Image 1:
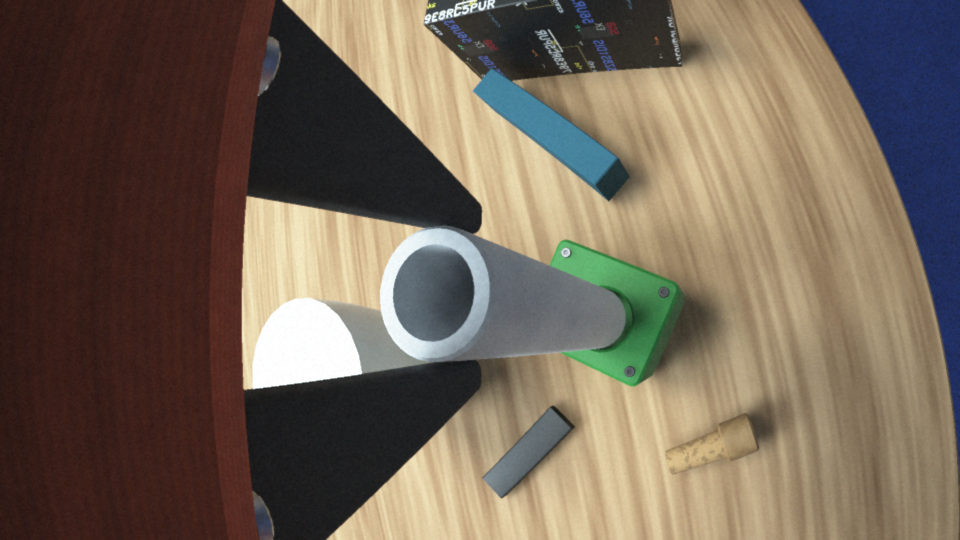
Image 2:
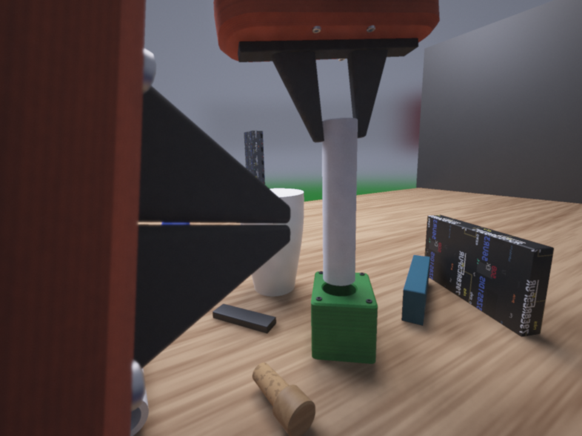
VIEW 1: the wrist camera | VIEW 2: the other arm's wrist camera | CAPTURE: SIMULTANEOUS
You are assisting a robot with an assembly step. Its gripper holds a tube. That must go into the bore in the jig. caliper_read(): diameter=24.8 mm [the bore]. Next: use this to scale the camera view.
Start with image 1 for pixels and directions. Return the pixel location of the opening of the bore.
[601, 318]

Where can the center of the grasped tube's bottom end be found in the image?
[595, 318]

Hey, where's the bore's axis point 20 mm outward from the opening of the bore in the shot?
[588, 316]

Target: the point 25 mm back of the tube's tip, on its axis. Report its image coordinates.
[578, 315]

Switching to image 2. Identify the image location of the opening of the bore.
[339, 287]

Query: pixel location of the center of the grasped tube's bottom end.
[339, 278]

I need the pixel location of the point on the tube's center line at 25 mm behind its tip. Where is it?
[339, 246]

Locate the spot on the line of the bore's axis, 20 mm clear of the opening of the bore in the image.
[339, 262]

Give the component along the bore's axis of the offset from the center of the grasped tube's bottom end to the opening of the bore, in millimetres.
7

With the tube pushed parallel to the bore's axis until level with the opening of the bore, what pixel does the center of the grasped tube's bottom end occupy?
[339, 287]

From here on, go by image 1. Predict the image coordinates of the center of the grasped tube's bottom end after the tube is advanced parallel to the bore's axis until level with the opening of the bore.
[600, 318]

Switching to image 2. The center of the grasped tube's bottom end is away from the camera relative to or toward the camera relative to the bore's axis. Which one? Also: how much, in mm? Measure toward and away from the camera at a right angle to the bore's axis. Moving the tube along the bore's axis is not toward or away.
1 mm away

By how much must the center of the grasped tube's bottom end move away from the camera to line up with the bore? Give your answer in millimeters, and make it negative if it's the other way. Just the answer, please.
-1
